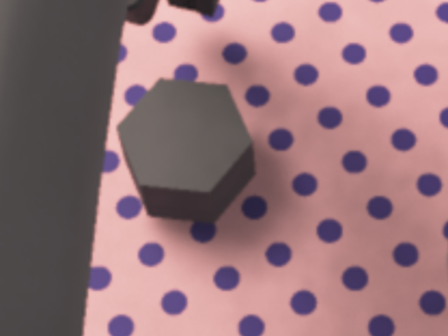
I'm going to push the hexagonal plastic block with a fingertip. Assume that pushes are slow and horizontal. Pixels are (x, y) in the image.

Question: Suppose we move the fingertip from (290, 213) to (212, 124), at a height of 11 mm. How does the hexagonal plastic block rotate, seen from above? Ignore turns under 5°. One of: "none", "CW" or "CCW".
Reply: CCW
